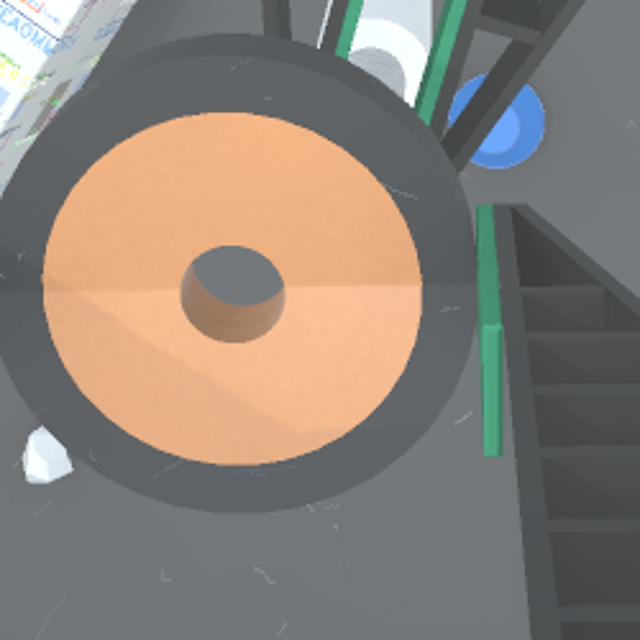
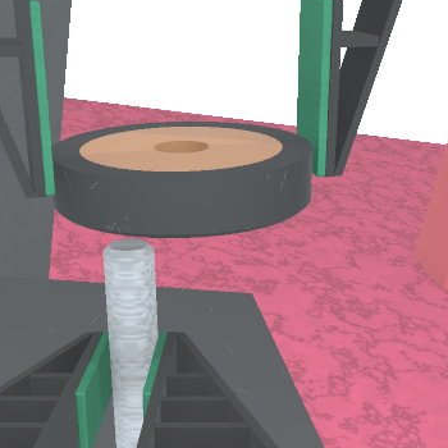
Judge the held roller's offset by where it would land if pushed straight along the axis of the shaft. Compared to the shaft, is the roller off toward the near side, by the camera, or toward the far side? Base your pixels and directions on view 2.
Toward the far side, 3.7 mm.
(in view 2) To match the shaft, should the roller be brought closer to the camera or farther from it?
Closer
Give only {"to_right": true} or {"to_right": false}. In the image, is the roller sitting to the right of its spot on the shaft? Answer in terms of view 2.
{"to_right": true}
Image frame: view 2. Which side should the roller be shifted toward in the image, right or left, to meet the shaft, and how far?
Left, 10.6 mm
